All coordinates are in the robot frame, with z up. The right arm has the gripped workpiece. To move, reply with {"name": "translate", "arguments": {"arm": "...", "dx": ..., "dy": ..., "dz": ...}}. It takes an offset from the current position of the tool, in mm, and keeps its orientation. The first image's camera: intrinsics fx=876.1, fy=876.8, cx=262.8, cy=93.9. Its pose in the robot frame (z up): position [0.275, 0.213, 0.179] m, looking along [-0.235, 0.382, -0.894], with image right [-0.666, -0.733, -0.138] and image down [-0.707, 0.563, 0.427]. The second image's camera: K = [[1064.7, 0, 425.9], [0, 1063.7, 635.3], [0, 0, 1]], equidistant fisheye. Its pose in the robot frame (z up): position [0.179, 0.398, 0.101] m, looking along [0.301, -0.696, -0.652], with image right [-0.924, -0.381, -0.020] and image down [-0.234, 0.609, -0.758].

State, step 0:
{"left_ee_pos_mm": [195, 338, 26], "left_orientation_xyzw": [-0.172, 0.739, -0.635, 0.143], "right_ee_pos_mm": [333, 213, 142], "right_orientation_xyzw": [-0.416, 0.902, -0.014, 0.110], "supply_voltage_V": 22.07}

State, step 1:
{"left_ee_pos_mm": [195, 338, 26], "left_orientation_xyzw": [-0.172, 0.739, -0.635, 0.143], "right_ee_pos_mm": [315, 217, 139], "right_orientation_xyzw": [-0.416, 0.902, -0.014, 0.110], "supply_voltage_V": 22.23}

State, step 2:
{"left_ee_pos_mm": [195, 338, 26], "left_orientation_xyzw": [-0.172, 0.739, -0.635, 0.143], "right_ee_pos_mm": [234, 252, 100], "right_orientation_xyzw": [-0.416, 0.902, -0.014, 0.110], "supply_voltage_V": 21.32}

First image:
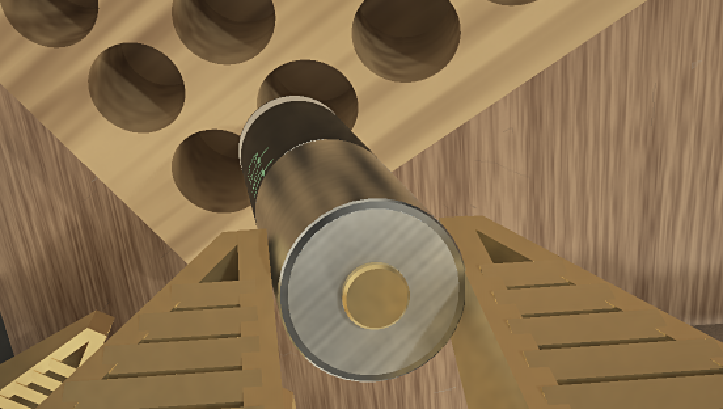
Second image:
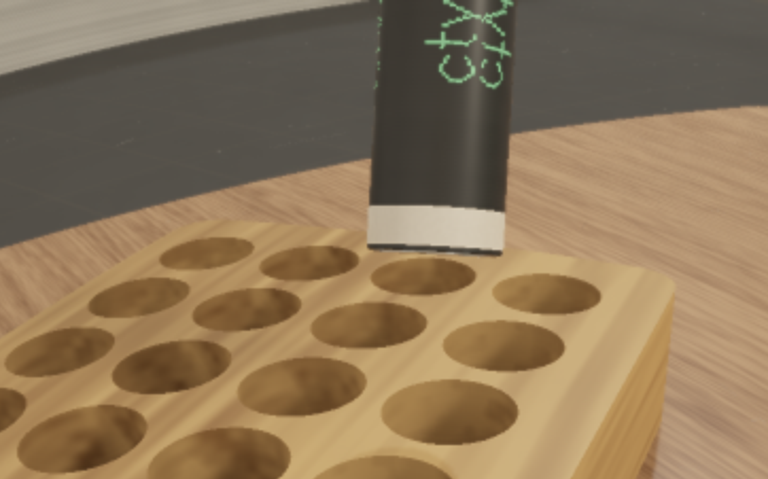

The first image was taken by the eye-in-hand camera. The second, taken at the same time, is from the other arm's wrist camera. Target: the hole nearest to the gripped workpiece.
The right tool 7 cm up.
{"name": "translate", "arguments": {"arm": "right", "dx": 0, "dy": 0, "dz": 70}}
